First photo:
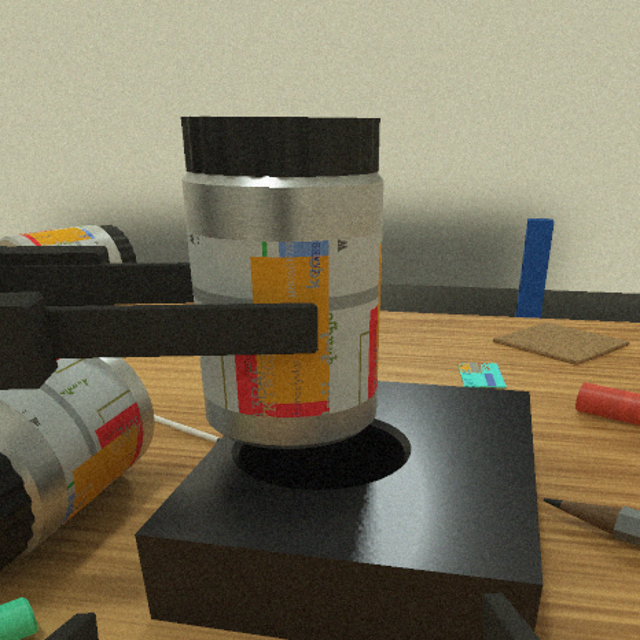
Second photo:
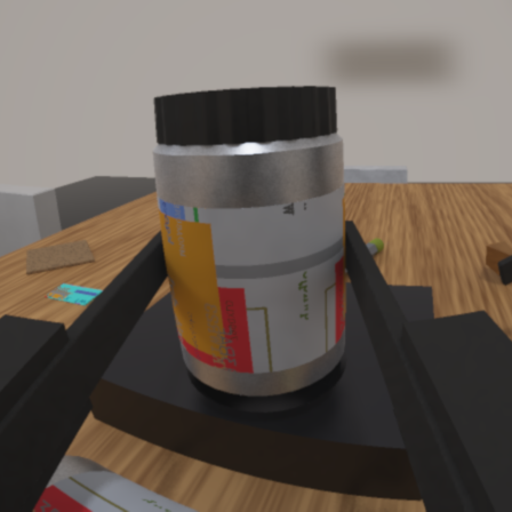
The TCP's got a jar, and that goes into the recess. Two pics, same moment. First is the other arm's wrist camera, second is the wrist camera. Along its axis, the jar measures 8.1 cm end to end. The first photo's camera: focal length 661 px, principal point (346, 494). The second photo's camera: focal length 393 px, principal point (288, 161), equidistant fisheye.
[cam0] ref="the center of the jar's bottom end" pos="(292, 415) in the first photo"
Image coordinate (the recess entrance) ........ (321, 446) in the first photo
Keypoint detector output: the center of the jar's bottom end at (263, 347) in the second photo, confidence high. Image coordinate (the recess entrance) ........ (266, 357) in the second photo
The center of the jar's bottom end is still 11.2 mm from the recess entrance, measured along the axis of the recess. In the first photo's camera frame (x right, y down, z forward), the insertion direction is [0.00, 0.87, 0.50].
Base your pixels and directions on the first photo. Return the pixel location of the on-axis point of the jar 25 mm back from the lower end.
(289, 336)
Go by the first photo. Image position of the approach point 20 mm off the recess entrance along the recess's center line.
(320, 387)
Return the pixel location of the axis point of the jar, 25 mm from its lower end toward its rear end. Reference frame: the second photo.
(257, 281)
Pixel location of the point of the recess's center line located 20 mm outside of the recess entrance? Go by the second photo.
(262, 311)
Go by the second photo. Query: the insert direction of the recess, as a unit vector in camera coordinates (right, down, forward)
[0.04, 0.99, 0.16]
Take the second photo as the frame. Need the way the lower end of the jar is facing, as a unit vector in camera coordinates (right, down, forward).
[0.05, 0.99, 0.15]
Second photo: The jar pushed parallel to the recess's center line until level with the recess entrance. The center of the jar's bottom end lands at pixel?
(266, 372)
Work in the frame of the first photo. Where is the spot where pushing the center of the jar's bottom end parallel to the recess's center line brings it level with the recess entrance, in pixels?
(293, 447)
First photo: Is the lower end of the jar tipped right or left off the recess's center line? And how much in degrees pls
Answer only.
1° left
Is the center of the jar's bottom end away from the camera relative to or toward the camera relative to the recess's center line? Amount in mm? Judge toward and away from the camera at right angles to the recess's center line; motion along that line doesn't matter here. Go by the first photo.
0.6 mm toward
